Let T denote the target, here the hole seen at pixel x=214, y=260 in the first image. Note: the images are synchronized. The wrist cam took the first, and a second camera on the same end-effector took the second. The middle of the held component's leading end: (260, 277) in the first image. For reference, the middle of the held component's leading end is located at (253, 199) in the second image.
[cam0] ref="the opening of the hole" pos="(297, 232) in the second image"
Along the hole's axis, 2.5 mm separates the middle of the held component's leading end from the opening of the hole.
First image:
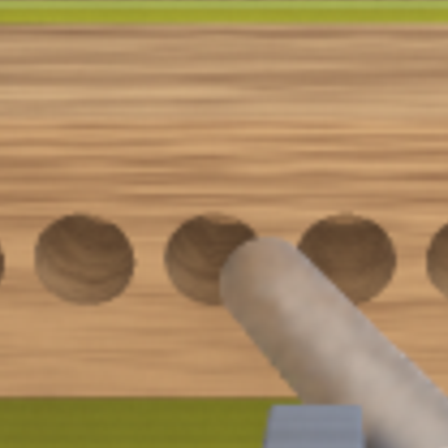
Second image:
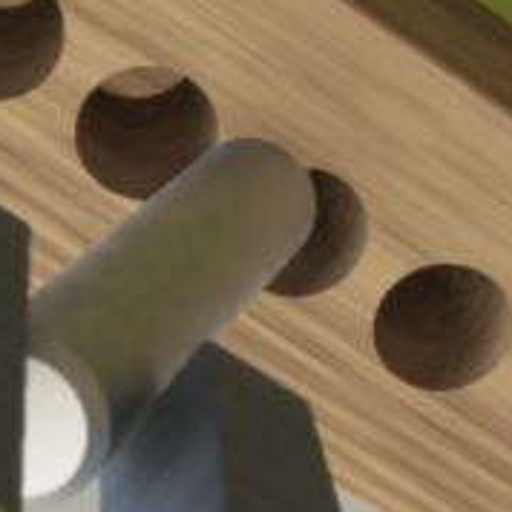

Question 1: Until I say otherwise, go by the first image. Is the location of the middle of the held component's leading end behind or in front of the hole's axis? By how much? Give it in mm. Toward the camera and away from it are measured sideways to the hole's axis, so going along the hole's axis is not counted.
behind, 0.3 mm

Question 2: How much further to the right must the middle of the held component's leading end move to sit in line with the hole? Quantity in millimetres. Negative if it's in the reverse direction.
-5.6

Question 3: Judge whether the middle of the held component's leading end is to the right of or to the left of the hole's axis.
right

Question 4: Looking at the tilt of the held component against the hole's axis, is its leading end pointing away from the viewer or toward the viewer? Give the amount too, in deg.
away, 7°

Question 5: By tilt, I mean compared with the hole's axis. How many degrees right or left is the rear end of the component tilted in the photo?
19° right.

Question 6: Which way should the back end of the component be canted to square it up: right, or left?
It should be canted left.
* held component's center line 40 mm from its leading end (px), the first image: (387, 417)
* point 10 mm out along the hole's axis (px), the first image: (209, 296)
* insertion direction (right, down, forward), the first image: [0.00, -0.36, 0.93]
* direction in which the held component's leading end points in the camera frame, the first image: [-0.34, -0.28, 0.90]
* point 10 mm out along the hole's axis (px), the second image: (309, 282)
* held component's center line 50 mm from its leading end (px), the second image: (62, 381)
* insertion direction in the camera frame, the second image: [0.02, -0.34, 0.94]
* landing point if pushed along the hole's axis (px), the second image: (251, 187)
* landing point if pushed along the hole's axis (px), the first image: (261, 268)
